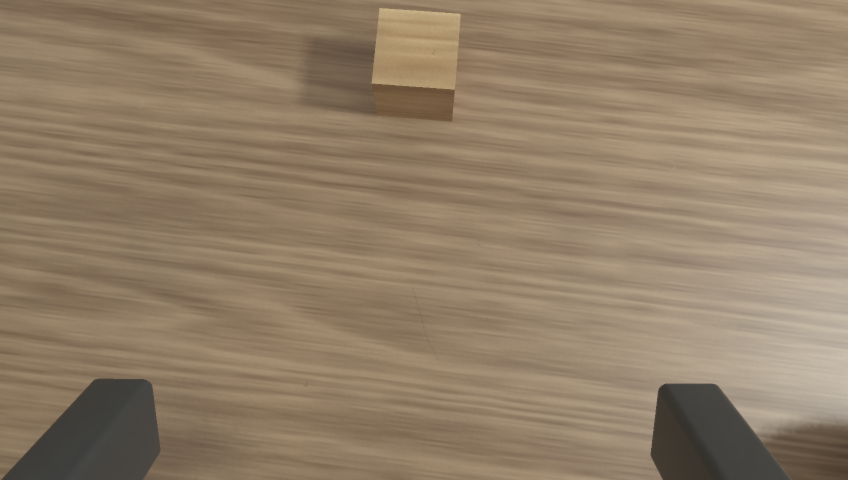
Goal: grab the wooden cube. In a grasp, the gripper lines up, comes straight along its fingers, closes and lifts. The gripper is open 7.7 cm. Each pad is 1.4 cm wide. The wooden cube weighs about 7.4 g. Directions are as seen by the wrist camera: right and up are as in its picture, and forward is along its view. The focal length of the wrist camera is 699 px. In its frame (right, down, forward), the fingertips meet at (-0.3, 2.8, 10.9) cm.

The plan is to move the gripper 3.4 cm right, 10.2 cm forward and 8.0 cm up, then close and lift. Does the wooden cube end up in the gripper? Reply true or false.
false

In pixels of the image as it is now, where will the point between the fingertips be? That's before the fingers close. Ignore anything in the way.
(527, 68)

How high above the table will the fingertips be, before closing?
0.8 cm

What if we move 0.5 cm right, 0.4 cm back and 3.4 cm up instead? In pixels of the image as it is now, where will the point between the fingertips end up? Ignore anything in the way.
(437, 197)
